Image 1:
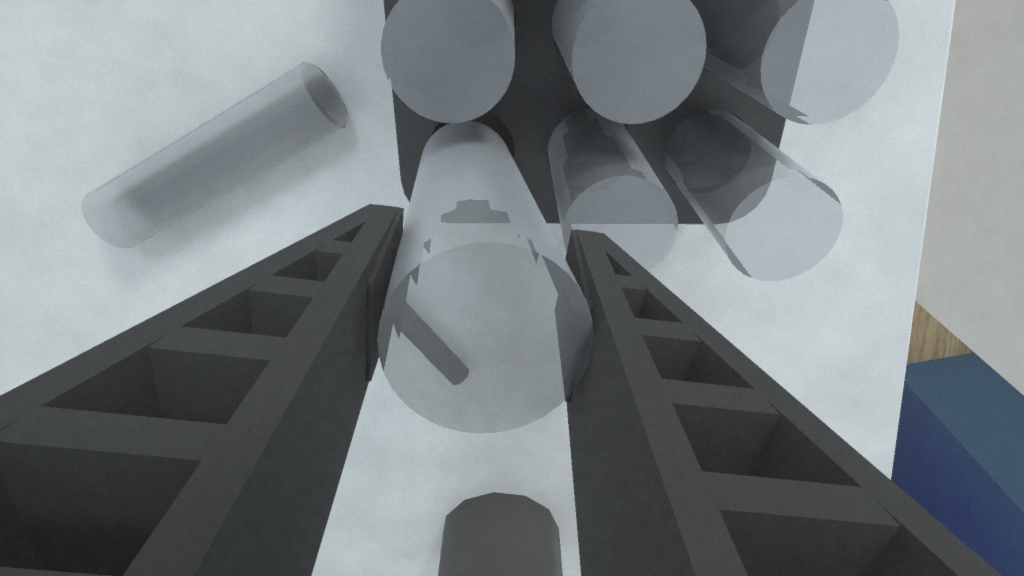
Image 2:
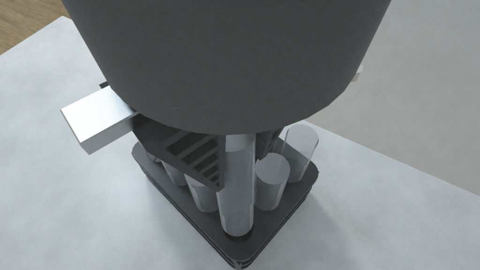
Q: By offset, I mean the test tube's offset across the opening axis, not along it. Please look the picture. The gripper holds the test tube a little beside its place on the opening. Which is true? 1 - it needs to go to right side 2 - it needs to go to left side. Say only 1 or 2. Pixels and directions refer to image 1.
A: 1
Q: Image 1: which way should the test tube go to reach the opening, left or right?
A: right
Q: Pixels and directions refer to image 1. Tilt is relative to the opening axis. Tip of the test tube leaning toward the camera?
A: No
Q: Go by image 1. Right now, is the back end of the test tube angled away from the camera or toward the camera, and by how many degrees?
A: Toward the camera, 8 degrees
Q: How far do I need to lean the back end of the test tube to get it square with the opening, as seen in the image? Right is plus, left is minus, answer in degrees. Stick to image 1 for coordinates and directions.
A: -4°
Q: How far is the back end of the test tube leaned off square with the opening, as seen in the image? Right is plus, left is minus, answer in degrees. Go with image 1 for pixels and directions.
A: 4°
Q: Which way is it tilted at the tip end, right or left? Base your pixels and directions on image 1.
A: left
